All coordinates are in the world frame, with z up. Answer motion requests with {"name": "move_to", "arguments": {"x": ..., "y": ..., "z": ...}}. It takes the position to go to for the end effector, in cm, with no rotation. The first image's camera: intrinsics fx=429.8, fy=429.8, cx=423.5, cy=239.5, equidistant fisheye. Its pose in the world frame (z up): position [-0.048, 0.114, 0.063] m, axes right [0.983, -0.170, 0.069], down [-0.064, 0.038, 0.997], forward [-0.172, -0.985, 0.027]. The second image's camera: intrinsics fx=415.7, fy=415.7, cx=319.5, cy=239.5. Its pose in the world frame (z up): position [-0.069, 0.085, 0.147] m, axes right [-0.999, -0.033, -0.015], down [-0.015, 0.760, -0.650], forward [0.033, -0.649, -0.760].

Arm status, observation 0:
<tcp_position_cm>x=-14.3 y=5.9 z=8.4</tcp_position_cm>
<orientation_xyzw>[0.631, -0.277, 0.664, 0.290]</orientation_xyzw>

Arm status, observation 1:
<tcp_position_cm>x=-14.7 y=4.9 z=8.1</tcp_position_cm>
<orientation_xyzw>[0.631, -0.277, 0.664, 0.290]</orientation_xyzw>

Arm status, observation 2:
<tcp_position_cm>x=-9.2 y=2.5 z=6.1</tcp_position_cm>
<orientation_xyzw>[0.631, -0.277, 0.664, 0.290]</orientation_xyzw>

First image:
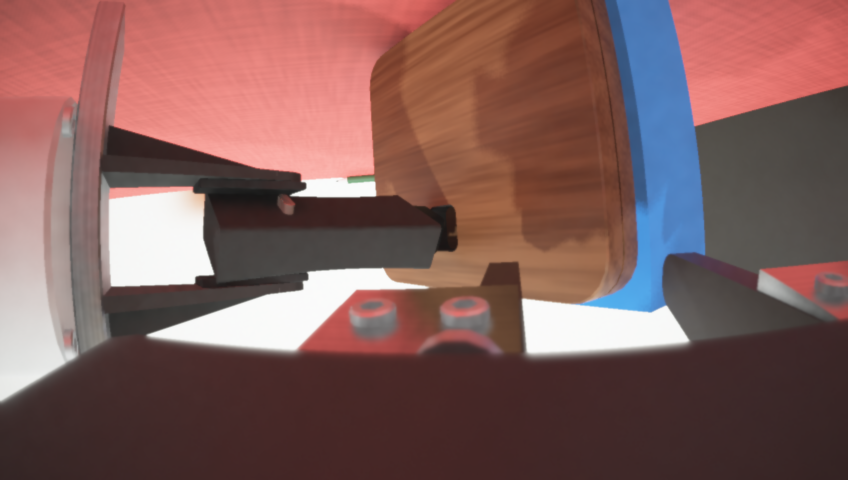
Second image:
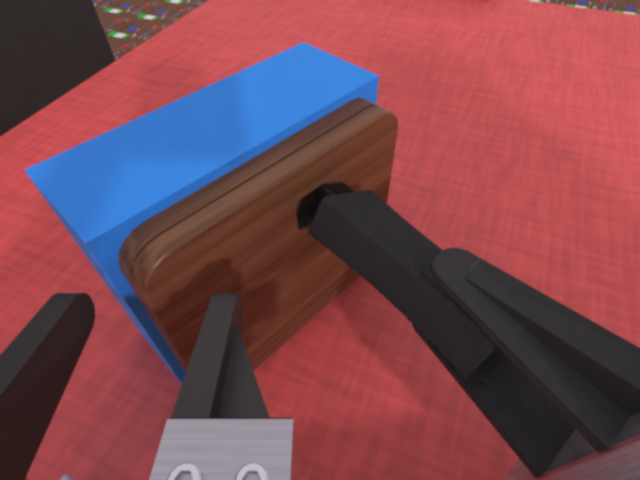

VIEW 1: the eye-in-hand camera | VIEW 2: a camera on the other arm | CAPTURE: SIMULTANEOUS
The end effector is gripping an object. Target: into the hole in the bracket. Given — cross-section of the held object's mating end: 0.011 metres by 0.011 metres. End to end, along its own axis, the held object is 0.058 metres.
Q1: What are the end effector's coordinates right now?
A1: x=-9.2 y=2.5 z=6.1
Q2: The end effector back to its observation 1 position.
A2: {"name": "move_to", "arguments": {"x": -14.7, "y": 4.9, "z": 8.1}}
